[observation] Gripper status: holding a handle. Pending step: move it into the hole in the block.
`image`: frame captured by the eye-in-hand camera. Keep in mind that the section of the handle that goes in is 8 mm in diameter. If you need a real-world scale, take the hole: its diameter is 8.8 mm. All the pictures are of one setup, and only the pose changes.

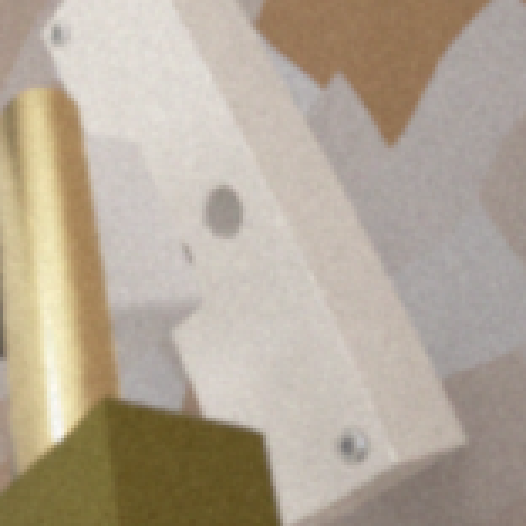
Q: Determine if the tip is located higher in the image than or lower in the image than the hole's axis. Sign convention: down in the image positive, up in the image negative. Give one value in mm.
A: +7.8
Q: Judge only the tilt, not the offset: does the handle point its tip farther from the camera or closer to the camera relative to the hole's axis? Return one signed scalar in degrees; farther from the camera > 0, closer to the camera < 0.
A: +1
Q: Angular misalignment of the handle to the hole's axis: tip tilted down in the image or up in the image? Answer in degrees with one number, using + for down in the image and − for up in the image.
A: +1
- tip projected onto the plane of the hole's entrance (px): [260, 262]

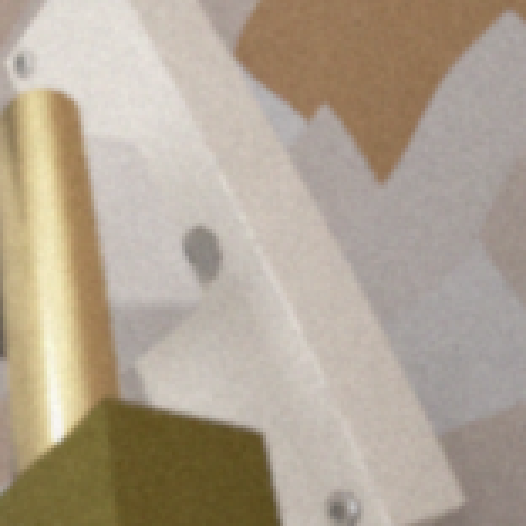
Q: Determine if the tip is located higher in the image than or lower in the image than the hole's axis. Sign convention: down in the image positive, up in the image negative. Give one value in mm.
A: +1.5
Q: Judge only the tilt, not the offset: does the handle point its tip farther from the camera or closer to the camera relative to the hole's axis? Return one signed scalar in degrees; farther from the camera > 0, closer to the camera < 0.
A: 0
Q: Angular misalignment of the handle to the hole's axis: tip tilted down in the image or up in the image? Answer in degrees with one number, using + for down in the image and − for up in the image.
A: +1
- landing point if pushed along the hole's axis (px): [204, 267]

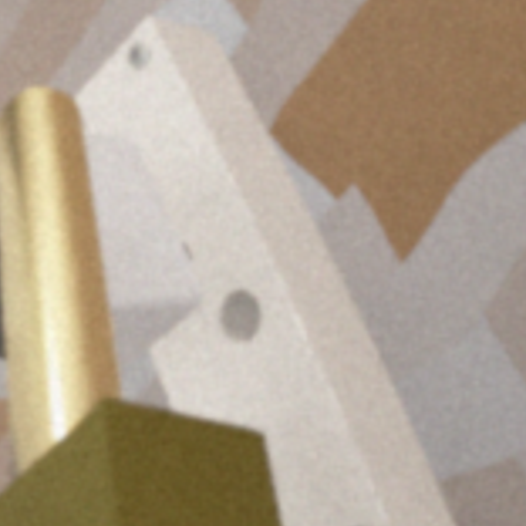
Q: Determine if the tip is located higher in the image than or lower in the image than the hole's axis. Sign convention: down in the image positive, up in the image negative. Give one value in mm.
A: -8.0
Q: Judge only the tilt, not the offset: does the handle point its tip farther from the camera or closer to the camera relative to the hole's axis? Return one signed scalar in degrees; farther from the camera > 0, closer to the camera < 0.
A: -3
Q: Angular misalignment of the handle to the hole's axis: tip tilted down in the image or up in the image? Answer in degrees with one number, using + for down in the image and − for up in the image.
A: -2
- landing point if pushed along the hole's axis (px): [285, 267]

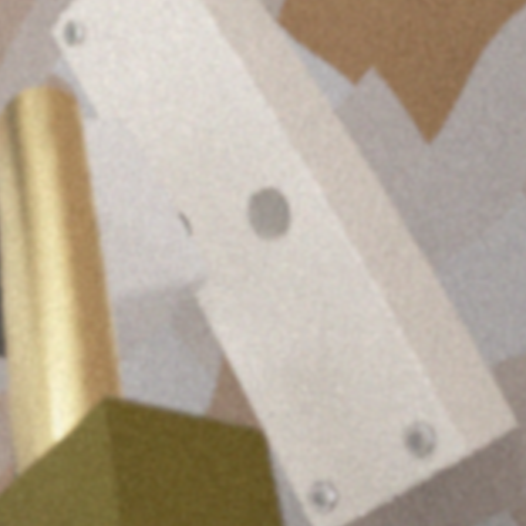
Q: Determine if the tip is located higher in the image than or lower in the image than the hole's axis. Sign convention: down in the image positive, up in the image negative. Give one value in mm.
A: +1.3
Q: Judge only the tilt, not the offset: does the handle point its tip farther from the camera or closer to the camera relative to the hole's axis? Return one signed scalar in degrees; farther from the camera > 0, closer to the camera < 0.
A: -3
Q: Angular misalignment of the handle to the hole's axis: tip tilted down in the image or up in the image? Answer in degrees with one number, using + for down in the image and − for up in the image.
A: -2
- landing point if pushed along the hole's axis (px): [272, 222]

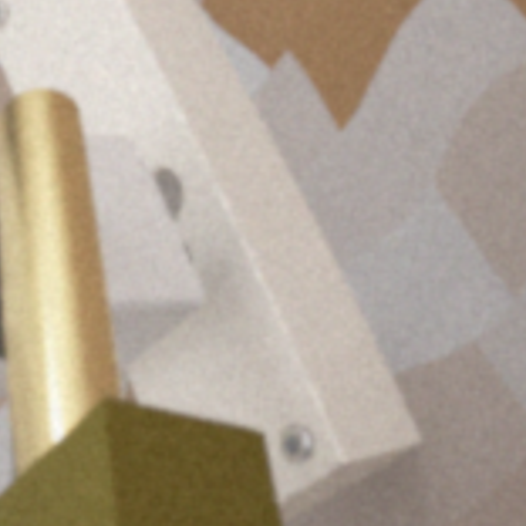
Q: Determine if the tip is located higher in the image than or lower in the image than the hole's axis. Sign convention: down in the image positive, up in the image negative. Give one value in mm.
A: +9.7
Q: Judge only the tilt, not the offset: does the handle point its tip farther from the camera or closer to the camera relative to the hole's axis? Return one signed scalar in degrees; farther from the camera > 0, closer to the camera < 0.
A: 0
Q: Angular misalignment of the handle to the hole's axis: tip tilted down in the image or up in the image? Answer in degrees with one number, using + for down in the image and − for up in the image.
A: 0
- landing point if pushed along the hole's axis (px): [194, 263]

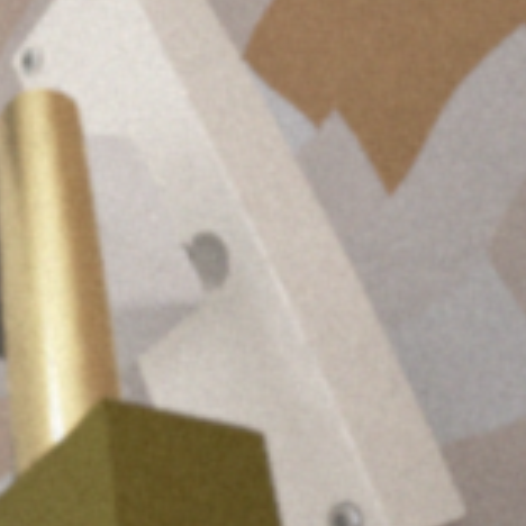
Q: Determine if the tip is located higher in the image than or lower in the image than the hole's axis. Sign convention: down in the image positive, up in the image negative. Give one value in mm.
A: 0.0
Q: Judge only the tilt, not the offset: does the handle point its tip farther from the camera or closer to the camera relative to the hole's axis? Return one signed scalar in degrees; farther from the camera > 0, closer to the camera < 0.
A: 0
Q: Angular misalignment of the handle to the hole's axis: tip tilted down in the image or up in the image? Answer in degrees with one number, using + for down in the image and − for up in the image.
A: 0
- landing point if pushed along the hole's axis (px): [205, 263]

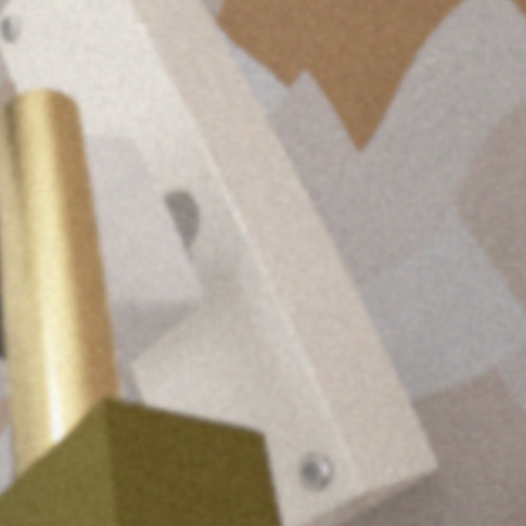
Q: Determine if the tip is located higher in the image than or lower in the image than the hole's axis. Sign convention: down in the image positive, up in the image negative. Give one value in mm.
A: +6.4
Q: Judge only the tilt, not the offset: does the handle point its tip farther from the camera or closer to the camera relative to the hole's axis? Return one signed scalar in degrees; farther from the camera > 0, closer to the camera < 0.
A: 0
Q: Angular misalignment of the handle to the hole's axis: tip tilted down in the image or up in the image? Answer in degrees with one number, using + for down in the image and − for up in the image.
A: 0
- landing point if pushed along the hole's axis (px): [196, 263]
